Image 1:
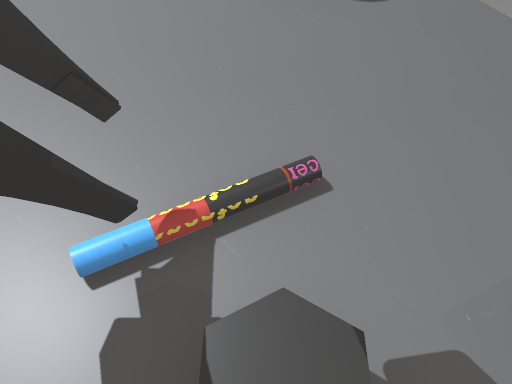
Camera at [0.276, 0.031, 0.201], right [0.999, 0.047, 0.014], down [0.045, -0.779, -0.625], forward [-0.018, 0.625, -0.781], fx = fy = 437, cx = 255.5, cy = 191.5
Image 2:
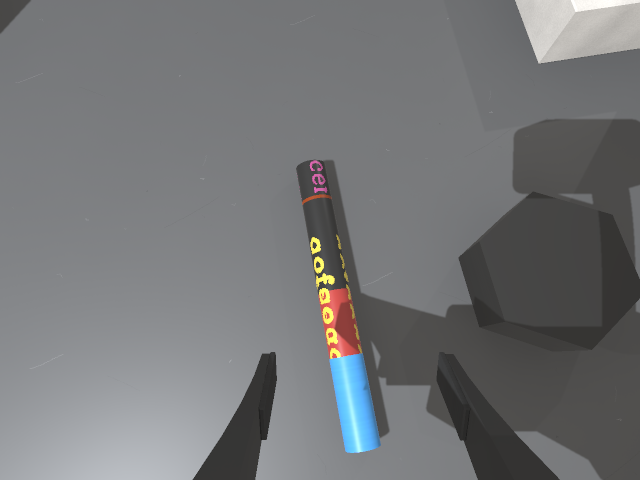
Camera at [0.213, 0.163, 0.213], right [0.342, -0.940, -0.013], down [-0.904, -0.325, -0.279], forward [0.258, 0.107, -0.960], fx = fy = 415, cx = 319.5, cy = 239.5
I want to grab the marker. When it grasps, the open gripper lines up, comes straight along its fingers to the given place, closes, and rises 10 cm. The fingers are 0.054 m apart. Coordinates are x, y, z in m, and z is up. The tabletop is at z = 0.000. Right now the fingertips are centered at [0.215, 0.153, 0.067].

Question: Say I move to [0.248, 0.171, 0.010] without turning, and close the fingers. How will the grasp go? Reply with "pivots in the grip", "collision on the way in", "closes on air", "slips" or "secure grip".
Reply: secure grip

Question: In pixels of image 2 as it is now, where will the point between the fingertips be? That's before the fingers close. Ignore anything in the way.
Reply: [334, 286]
